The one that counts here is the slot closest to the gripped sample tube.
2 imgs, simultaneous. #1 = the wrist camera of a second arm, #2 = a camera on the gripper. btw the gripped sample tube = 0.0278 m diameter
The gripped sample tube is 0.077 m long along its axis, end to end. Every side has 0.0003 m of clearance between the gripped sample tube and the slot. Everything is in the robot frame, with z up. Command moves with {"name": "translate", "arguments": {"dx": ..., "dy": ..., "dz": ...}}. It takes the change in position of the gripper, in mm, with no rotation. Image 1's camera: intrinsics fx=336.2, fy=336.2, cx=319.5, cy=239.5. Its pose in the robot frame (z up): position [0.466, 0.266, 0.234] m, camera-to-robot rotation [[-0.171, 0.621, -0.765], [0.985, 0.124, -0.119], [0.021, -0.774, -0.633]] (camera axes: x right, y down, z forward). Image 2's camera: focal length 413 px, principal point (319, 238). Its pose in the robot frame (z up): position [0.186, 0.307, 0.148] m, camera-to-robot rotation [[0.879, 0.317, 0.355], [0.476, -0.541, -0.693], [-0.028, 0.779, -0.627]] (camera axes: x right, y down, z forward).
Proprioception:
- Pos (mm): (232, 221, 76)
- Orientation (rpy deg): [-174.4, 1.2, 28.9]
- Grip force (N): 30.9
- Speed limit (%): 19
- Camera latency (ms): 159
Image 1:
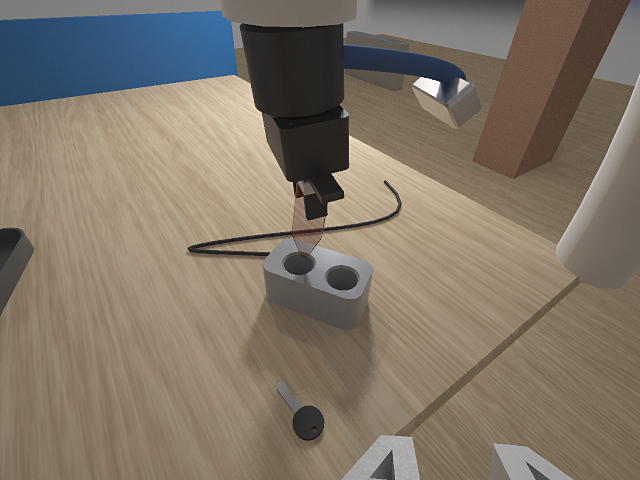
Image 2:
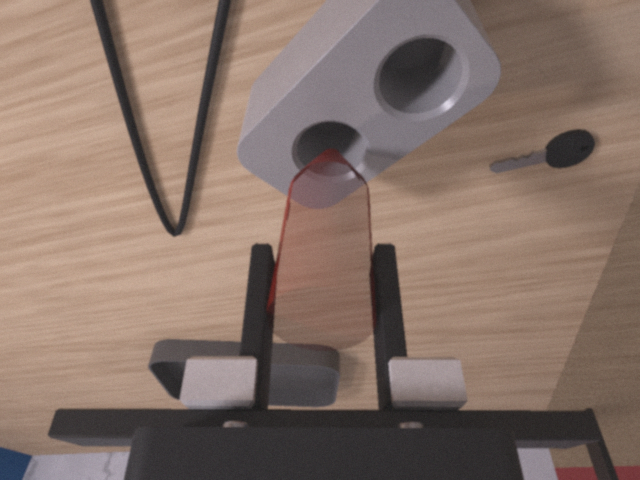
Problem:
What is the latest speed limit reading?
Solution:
19%

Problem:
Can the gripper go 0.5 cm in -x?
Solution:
{"name": "translate", "arguments": {"dx": -5, "dy": 0, "dz": 0}}
